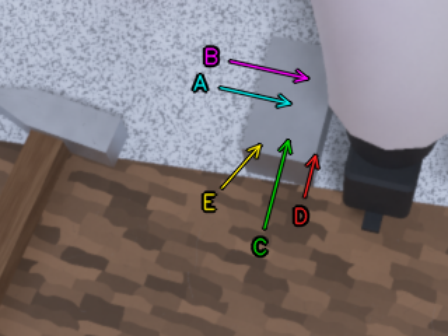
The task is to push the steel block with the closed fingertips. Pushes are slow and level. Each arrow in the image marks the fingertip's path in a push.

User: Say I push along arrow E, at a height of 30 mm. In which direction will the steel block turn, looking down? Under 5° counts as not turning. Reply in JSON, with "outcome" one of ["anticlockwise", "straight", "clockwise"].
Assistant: {"outcome": "straight"}
